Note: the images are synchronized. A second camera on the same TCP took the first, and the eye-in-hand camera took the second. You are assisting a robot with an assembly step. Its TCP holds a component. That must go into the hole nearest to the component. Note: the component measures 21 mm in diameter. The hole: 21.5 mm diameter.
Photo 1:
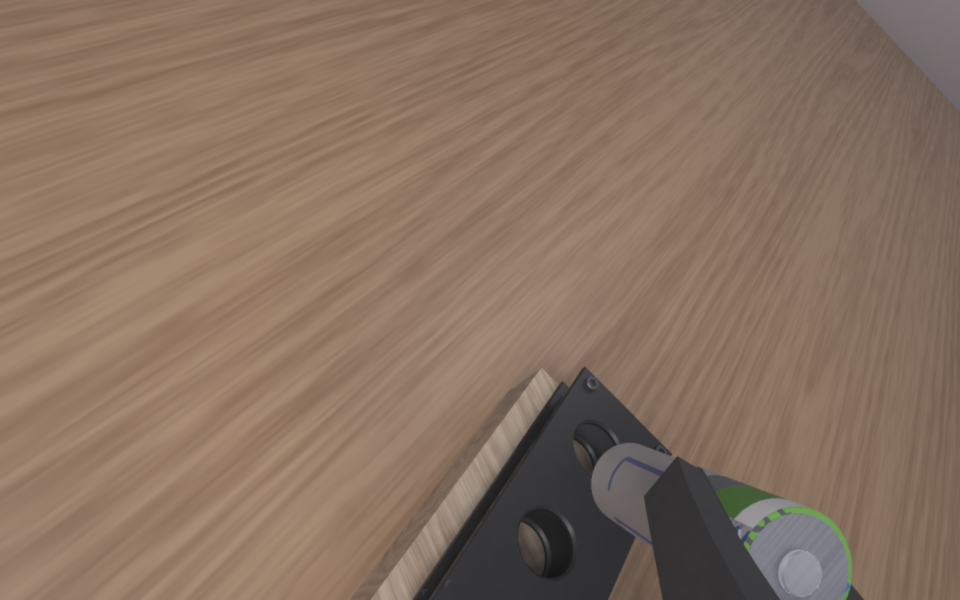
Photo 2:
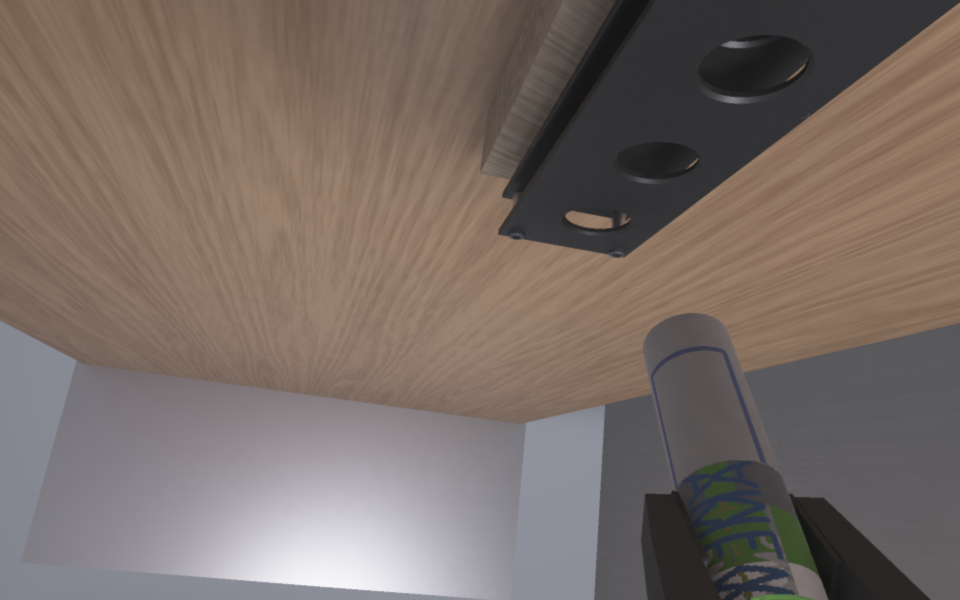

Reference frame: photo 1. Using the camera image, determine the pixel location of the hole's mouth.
(547, 541)
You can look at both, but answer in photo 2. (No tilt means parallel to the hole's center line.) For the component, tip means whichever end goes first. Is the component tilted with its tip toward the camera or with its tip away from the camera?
It's tilted 33.1° with its tip away from the camera.
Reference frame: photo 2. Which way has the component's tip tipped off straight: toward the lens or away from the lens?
Away from the lens, by 33.1°.
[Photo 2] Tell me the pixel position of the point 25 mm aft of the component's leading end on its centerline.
(708, 421)
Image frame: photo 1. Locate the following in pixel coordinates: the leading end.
(628, 482)
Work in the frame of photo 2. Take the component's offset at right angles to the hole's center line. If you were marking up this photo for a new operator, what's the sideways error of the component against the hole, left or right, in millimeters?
Right, 8 mm
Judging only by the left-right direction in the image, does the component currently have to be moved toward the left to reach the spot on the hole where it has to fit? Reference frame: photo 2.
Yes
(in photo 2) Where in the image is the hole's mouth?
(657, 164)
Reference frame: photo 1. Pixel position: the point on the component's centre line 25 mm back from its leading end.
(671, 505)
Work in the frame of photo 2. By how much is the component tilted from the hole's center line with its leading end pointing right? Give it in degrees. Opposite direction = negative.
-11.3
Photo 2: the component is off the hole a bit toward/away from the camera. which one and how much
away, 2 mm
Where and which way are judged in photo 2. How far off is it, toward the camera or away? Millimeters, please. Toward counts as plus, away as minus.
-2 mm
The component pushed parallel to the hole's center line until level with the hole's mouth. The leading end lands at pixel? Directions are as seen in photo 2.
(689, 167)
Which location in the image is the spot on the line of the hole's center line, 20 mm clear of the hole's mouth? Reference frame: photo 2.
(654, 233)
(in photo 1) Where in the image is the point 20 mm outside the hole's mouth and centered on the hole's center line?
(586, 526)
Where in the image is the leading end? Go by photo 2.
(685, 344)
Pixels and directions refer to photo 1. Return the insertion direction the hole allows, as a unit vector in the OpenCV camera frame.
[-0.51, 0.48, 0.72]
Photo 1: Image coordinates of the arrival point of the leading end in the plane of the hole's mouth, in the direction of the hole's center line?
(526, 526)
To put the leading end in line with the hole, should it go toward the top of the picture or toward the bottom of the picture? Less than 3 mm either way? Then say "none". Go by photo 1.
Down
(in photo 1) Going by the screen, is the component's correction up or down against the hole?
The correction is down on the screen.
